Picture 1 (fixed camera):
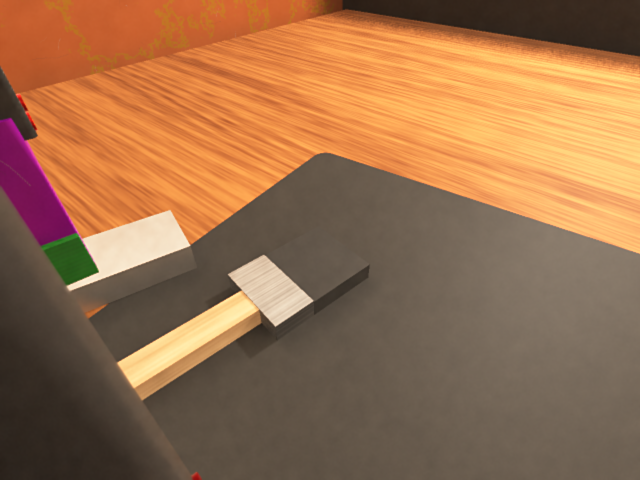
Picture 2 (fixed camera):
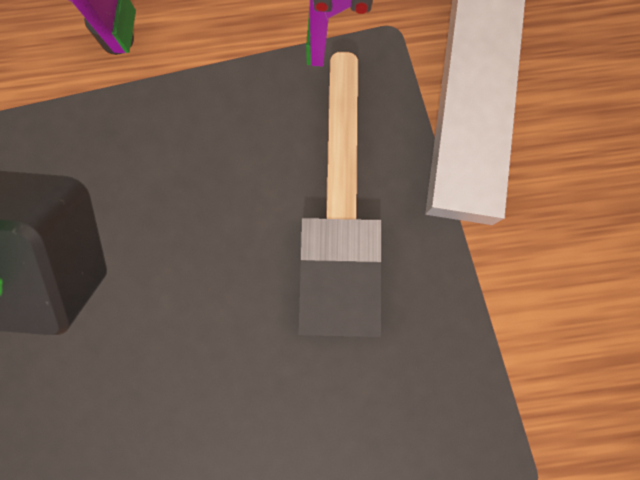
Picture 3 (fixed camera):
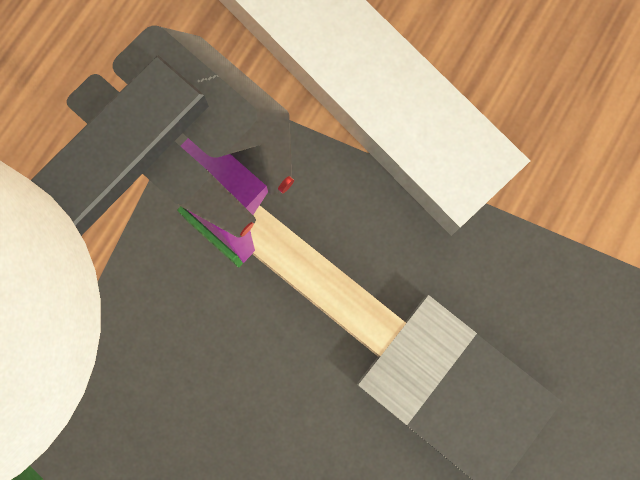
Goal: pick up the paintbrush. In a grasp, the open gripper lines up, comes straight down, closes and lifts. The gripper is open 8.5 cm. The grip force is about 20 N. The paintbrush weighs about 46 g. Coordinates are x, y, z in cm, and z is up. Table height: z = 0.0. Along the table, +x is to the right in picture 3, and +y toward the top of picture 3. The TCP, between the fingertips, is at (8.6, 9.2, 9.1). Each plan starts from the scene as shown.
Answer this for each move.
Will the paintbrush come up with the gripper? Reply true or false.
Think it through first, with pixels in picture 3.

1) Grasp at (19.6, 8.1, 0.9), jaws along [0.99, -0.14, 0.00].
Open fingertips: (331, 363) and (529, 392)
Their height above the table: 0.9 cm
Way in: a finger hits the paintbrush at (529, 419).
Answer: false

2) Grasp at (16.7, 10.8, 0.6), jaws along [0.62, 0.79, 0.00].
Open fingertips: (299, 392) and (417, 240)
Their height above the table: 0.6 cm
Way in: clear.
The fingers overlap it by 0.6 cm from their tips.
Width at the pads: 1.7 cm
Once gripped, the pads press on it head-on.
Weight: about 46 g
Center of mass: (389, 338), 1.6 cm horizontally from the middle of where it's gripped
The pads can hold that.
Answer: true

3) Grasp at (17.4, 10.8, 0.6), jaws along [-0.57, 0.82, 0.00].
Open fingertips: (321, 236) and (434, 396)
Their height above the table: 0.6 cm
Way in: a finger hits the paintbrush at (415, 413).
Answer: false

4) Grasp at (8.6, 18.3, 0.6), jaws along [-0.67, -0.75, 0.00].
Open fingertips: (116, 218) and (245, 86)
Their height above the table: 0.6 cm
Way in: clear.
Between the pads: nothing. They close 0.2 cm to the side of it.
Answer: false
